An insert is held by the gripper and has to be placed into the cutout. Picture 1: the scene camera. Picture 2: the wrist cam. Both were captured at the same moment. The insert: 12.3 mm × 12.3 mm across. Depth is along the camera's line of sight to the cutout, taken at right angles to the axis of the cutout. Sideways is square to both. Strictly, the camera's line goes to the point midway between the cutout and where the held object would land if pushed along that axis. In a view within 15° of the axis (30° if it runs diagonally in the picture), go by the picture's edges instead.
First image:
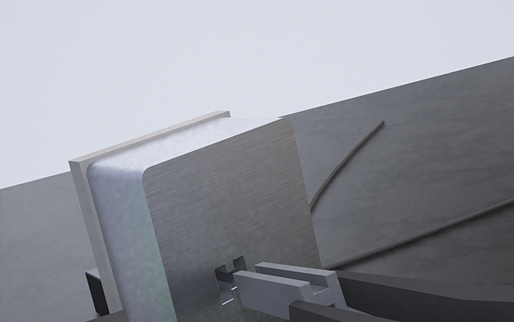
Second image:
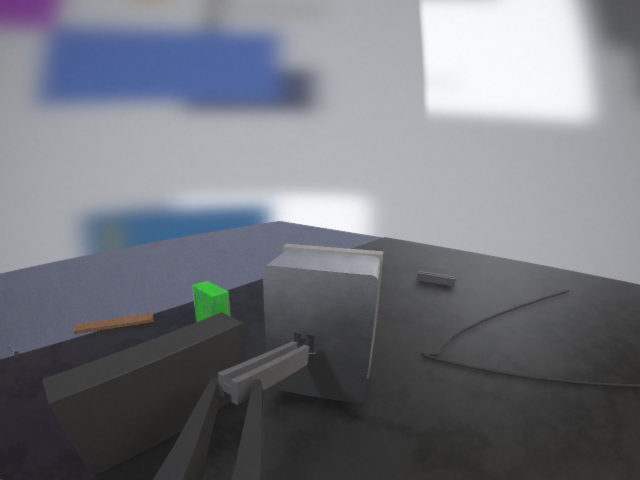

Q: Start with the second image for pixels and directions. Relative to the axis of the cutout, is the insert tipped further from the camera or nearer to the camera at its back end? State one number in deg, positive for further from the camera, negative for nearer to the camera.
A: -5.6
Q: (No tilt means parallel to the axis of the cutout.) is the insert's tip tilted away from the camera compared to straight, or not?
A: yes
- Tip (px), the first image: (252, 283)
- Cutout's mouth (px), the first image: (233, 279)
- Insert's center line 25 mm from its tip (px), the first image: (277, 289)
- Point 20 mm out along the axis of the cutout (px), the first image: (267, 288)
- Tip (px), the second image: (300, 352)
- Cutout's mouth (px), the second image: (304, 343)
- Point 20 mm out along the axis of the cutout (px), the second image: (295, 360)
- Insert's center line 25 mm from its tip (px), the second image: (276, 365)
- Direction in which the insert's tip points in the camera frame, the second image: [0.49, 0.03, 0.87]
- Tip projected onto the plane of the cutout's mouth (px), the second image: (304, 343)
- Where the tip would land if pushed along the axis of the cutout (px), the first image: (234, 278)
